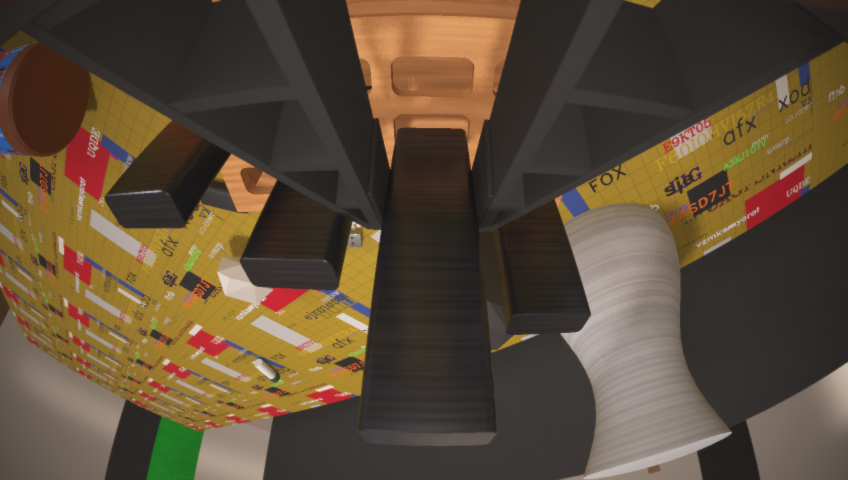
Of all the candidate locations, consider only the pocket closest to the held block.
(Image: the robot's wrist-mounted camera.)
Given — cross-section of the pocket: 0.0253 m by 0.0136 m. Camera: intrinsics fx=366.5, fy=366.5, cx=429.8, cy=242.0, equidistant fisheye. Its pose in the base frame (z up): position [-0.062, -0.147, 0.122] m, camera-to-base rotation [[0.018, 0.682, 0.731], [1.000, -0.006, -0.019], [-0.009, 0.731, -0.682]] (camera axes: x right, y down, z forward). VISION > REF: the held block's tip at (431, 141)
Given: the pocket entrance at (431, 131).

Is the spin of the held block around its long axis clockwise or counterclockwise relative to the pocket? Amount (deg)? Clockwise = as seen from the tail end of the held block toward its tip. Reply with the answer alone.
0 deg

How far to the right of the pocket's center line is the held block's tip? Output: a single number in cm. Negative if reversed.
-0.01

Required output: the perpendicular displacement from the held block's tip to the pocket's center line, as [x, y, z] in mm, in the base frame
[-0.9, 0.1, 0.0]

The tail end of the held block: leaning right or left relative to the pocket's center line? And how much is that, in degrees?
0 deg

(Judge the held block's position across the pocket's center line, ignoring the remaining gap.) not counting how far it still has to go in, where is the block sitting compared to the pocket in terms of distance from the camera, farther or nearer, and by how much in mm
farther, 0.9 mm

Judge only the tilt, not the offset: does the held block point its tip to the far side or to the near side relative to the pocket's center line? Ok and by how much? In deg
0 deg

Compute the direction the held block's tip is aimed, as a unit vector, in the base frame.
[0.00, 0.00, -1.00]
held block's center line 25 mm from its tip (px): (430, 189)
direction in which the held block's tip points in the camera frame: [0.01, -0.73, 0.68]
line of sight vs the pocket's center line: 30 deg
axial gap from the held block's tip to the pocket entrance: 0.50 cm
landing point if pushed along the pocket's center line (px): (431, 134)
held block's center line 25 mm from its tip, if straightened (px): (430, 189)
